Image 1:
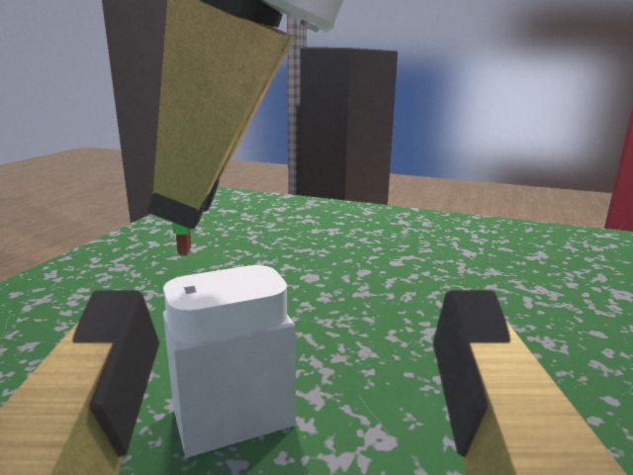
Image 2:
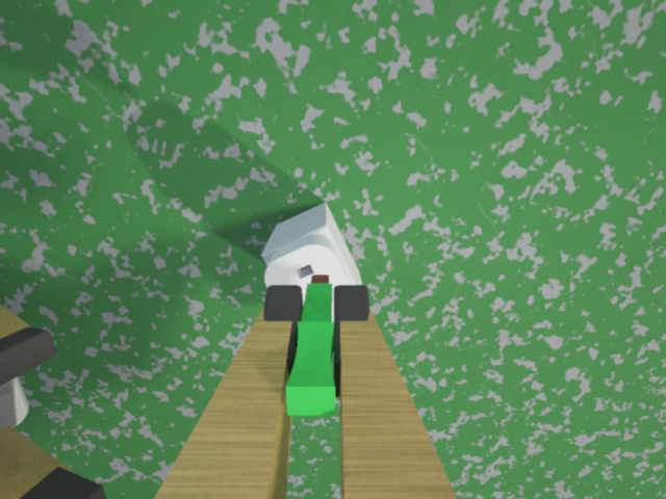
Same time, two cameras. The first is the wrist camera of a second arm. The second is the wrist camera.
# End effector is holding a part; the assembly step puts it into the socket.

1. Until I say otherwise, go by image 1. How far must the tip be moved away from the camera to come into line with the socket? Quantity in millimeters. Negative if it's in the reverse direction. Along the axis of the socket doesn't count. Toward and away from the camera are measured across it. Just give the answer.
-7.1
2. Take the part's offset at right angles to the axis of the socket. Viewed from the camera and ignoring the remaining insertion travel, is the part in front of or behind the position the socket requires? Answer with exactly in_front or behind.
behind
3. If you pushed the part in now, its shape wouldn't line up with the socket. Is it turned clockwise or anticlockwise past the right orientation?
It's turned clockwise past it.
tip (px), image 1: (184, 253)
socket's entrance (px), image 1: (190, 289)
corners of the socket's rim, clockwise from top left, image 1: (183, 287), (194, 285), (197, 292), (186, 294)
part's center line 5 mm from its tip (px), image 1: (183, 242)
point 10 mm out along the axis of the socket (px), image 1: (188, 266)
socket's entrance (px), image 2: (304, 271)
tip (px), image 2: (320, 277)
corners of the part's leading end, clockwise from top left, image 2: (315, 274), (326, 274), (326, 280), (315, 280)
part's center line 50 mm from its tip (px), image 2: (312, 377)
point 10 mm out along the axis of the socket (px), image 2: (303, 282)
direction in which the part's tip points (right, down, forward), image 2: [0.00, -0.35, 0.94]
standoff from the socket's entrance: 12.5 mm
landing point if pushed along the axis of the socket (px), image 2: (321, 264)
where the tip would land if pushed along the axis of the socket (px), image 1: (187, 282)
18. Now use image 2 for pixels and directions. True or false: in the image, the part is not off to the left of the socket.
True
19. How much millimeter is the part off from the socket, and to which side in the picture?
6.2 mm to the right
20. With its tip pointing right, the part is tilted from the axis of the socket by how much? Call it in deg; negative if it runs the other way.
+1
